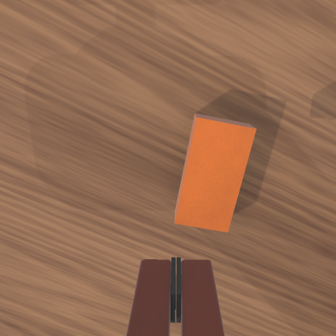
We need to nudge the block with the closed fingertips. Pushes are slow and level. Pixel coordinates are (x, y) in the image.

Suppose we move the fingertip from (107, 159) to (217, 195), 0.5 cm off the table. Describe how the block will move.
It slides, and turns counterclockwise by about 50° (seen from above).

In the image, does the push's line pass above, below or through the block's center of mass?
Below it
